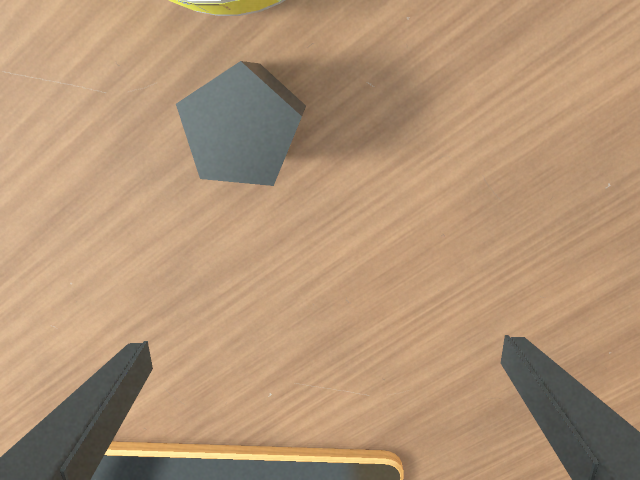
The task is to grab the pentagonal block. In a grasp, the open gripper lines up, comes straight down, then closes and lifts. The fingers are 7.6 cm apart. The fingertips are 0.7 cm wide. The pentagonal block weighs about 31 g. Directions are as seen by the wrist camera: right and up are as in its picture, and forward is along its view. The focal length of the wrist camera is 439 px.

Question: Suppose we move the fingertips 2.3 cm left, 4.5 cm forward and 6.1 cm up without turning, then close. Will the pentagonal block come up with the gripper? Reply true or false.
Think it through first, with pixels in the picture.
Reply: Open fingertips: (134, 126) and (371, 121)
Their height above the table: 2.6 cm
Way in: clear.
The fingers overlap it by 1.5 cm from their tips.
Width at the pads: 3.4 cm
Once gripped, the pads press on it about 5° from head-on.
Weight: about 31 g
Center of mass: (249, 123), 0.1 cm horizontally from the middle of where it's gripped
The pads can hold that.
Answer: true
